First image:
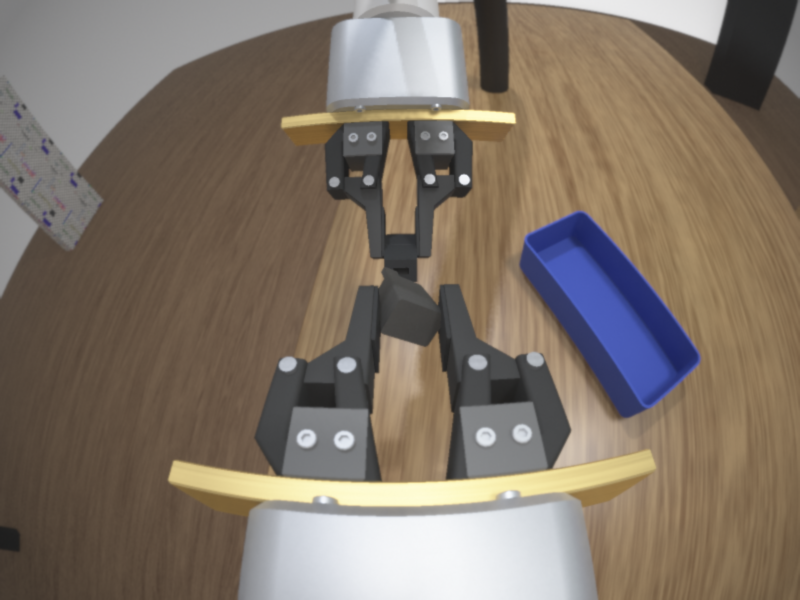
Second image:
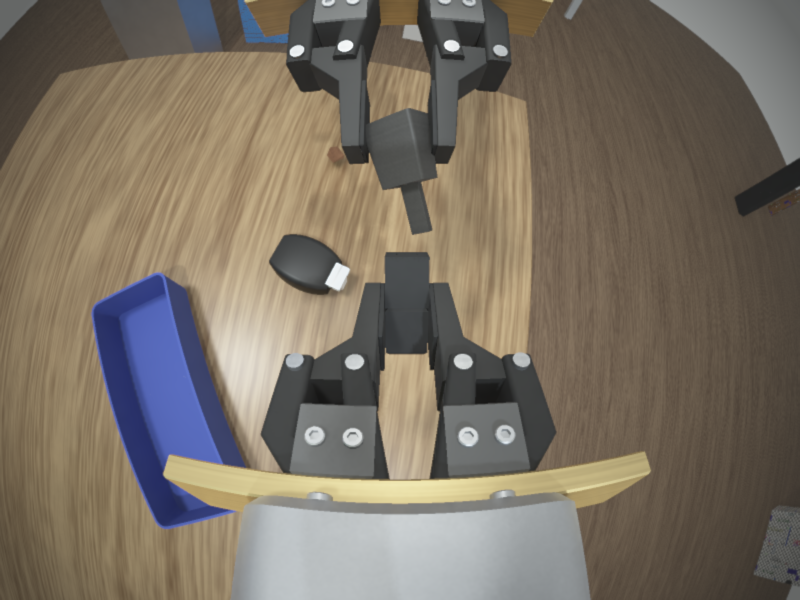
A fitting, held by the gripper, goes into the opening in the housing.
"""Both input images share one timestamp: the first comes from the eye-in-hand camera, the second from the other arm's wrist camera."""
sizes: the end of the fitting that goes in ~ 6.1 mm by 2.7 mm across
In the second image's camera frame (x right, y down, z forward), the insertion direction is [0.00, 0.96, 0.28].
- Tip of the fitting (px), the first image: (389, 271)
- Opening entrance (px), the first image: (400, 271)
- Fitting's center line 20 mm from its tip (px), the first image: (401, 297)
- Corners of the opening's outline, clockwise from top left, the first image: (392, 267), (408, 267), (408, 274), (393, 274)
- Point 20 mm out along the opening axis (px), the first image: (401, 295)
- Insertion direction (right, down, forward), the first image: [0.00, -0.51, 0.86]
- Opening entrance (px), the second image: (406, 254)
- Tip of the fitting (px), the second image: (422, 232)
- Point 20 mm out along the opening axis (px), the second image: (407, 190)
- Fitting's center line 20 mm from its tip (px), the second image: (406, 168)
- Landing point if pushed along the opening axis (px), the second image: (422, 255)
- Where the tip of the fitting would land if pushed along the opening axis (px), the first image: (389, 264)
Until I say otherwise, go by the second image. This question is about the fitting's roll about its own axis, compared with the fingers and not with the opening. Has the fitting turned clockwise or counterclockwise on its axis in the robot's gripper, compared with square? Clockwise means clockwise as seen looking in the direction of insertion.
Clockwise
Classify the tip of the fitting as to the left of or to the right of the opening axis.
Right
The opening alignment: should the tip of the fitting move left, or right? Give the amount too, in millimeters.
4.7 mm left
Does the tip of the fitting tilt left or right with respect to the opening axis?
Right
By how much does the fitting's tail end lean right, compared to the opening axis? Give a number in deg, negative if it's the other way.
-14
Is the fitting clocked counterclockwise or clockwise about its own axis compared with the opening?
Clockwise
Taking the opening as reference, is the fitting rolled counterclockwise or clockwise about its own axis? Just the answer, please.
Clockwise
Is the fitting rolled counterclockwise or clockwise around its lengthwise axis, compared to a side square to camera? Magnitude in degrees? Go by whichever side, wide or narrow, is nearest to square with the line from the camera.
28° clockwise
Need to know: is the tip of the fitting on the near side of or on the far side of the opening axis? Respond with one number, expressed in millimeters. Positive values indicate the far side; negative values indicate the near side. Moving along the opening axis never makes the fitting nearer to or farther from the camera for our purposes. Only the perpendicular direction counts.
-3.1
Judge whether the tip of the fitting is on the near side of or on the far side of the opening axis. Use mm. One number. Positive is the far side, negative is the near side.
-3.1
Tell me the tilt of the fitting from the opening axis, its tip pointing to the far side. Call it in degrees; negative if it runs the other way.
-1
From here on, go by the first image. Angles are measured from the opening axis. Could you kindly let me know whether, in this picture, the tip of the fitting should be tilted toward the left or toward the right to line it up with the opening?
The tip should be tilted toward the right.
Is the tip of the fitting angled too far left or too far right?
Too far left
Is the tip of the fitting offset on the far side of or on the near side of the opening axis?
Near side
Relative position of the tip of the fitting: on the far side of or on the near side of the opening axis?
Near side
